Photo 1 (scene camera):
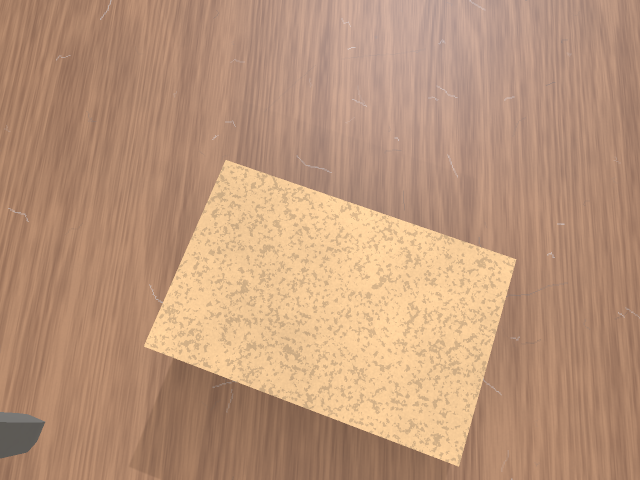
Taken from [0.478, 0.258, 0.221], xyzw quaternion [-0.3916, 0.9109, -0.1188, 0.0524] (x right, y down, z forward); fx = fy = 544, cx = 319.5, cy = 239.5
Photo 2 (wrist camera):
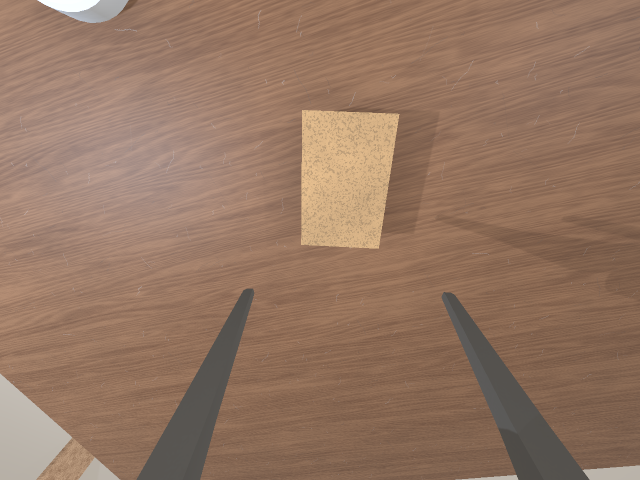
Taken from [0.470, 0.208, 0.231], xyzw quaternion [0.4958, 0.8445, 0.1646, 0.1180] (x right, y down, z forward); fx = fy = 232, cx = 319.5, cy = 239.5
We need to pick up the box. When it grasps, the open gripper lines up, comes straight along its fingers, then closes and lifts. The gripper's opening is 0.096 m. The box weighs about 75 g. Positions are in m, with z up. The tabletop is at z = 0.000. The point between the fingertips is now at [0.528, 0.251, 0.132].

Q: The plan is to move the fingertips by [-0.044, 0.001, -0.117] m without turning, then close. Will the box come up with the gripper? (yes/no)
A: no
